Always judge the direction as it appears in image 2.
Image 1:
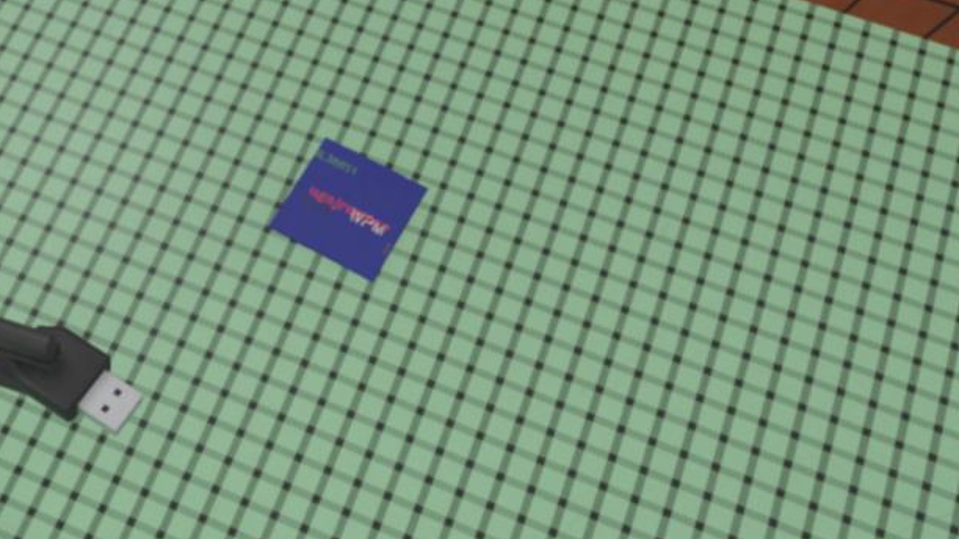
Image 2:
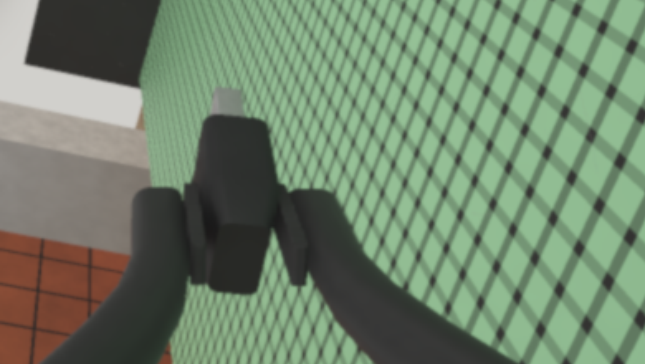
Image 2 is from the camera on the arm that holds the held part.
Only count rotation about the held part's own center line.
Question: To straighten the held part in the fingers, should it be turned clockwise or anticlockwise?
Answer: anticlockwise
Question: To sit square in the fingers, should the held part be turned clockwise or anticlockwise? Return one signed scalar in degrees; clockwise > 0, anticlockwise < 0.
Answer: -6
